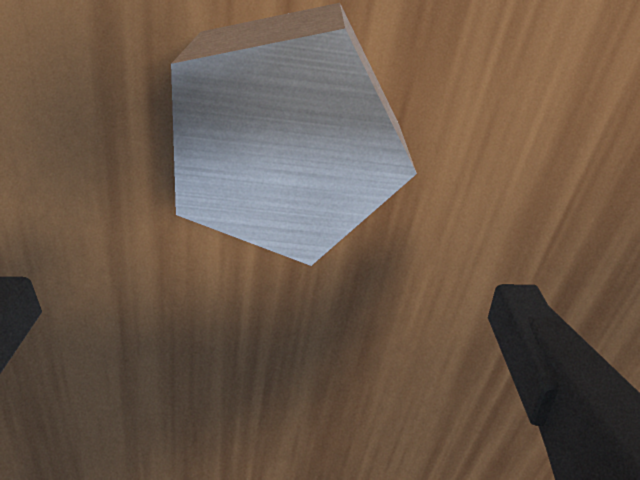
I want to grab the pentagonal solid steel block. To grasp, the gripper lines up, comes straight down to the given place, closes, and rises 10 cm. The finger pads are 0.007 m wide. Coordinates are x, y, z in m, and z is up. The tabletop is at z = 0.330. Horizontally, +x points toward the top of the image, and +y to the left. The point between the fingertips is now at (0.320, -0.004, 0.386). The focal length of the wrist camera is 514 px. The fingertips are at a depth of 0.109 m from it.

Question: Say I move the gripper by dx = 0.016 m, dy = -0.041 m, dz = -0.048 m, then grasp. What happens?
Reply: A finger hits the pentagonal solid steel block on the way in.

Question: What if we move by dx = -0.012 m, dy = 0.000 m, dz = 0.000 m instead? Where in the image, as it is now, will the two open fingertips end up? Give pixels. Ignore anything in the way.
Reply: (53, 335) and (481, 341)
